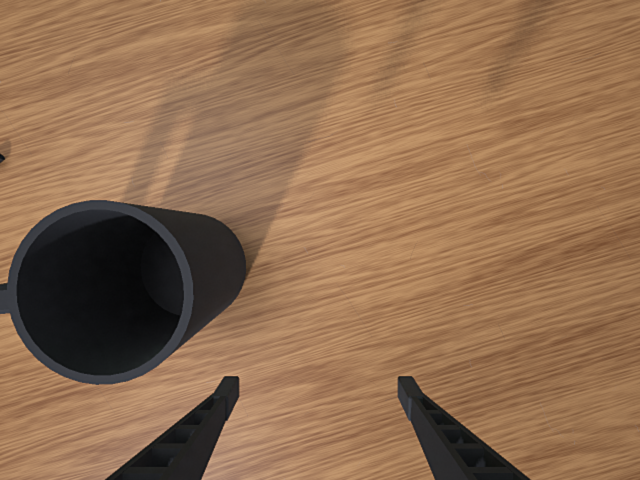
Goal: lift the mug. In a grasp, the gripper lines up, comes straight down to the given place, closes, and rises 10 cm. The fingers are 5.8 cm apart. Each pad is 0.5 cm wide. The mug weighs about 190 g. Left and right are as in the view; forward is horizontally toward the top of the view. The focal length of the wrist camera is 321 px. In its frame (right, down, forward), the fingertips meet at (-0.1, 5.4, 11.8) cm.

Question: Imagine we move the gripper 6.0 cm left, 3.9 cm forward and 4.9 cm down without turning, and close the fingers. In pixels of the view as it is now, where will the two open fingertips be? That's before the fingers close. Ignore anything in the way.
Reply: (145, 267) and (257, 267)

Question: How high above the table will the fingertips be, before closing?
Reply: 4.2 cm

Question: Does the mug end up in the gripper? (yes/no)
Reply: yes

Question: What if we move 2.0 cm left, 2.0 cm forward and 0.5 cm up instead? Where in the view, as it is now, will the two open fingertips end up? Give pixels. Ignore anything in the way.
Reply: (178, 337) and (343, 338)

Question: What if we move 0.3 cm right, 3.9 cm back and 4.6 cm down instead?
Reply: (268, 418) and (380, 418)

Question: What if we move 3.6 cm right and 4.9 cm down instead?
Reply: (332, 340) and (443, 341)

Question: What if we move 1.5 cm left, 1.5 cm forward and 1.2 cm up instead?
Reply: (183, 360) and (359, 360)

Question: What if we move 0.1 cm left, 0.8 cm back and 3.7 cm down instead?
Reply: (255, 365) and (375, 365)

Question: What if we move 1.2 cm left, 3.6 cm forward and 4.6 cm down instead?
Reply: (238, 273) and (352, 273)
